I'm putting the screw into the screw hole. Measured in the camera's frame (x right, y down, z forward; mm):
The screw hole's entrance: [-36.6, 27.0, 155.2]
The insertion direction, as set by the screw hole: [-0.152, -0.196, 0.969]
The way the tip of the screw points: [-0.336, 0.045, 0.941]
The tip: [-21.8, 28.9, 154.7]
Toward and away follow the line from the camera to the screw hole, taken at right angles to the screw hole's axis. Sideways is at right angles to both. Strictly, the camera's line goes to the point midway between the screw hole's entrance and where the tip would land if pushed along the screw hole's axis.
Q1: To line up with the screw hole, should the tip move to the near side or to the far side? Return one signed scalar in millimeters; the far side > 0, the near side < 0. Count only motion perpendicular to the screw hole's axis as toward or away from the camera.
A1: -0.1

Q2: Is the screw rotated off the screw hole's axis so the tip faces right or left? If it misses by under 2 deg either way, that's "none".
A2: left

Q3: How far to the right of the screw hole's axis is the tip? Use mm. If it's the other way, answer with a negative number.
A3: +14.7

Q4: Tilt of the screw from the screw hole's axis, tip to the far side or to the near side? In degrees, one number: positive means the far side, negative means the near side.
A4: +15
